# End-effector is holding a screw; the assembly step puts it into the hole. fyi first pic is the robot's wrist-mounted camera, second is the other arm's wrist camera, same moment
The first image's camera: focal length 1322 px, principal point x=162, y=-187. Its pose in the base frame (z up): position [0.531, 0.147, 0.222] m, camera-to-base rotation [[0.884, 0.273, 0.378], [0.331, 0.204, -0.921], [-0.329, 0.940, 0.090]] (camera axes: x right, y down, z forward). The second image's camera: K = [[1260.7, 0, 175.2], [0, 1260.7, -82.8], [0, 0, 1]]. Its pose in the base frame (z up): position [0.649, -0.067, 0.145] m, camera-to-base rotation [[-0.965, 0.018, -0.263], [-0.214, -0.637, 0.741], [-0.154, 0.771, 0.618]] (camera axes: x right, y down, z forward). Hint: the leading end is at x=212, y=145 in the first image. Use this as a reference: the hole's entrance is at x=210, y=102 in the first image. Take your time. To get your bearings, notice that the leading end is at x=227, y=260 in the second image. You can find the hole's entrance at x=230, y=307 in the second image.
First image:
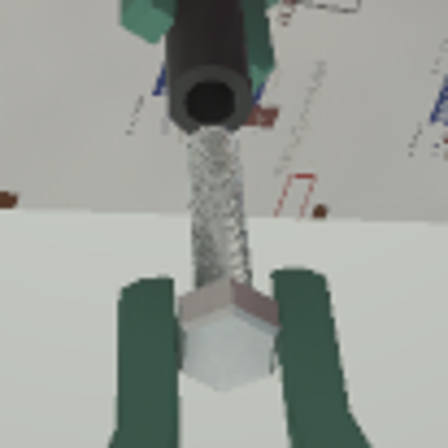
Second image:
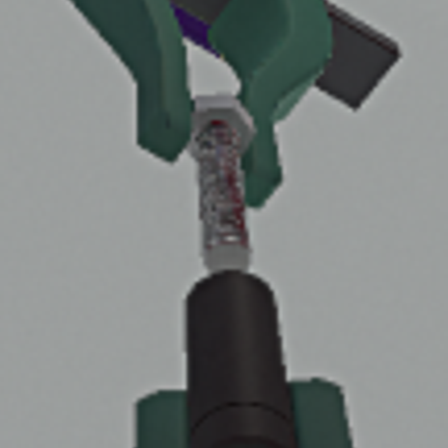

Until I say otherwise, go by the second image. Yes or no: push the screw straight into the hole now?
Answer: Yes. It's lined up and straight, so guide it straight in.
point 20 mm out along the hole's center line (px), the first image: x=218, y=212
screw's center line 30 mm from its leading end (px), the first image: x=227, y=343
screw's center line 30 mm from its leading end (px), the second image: x=215, y=126
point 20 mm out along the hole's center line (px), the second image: x=221, y=203
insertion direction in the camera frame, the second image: [0.02, 0.38, -0.92]
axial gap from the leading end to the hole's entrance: 8.4 mm
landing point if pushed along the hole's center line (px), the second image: x=231, y=307
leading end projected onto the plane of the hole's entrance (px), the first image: x=209, y=102
